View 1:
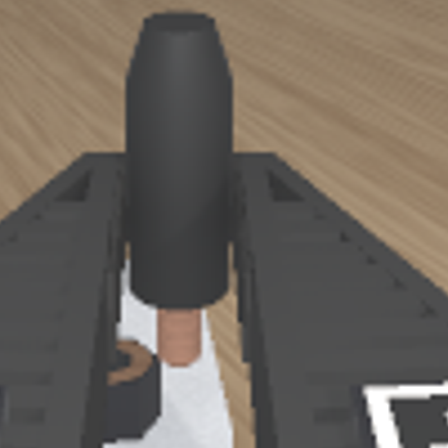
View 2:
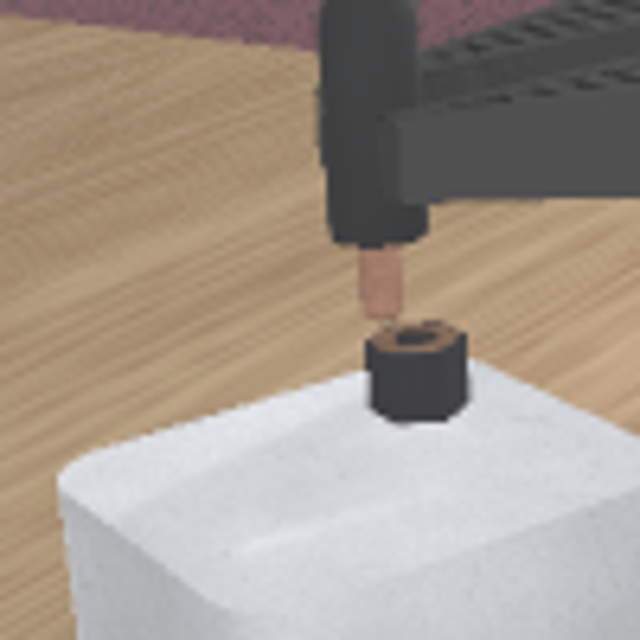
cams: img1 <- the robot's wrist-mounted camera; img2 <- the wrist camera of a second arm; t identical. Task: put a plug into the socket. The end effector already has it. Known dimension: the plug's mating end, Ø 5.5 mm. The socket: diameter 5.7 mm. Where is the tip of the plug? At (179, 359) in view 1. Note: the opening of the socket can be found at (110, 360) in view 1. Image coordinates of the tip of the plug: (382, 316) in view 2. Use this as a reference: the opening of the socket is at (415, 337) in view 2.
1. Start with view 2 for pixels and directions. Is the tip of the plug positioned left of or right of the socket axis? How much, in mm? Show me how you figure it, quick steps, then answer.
Tip at (382, 316), socket at (415, 337)
Gap along the axis ≈ 0.2 mm
Pushed straight in, it lands at (382, 318)
Its miss has a component of 31.2 px left
Scale that way ≈ 8.03 px/mm
Offset = 31.2 / 8.03 = 3.9 mm
Answer: left, 3.9 mm

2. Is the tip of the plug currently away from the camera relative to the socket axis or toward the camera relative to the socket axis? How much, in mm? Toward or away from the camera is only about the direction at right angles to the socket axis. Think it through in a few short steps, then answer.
View 2: tip at (382, 316), socket at (415, 337)
View 1: tip at (179, 359), socket at (110, 360)
Let g be the gap along the axis, d the offset away from view 2's camera, and s the offset to the right in view 2
s ≈ -3.9 mm
In view 2 it looks 2.9 mm out along the axis: 0.93 g + 0.35 d = 2.9
In view 1 it looks 8.7 mm across the axis (right is positive): 0.86 d - 0.51 s = 8.7
Solving: g = 0.2 mm, d = 7.8 mm
Answer: away, 7.8 mm
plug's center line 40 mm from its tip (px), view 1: (179, 61)
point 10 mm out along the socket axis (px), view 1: (108, 292)
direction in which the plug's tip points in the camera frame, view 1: [0.00, 0.97, 0.24]
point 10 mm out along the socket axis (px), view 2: (410, 260)
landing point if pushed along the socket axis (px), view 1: (179, 360)
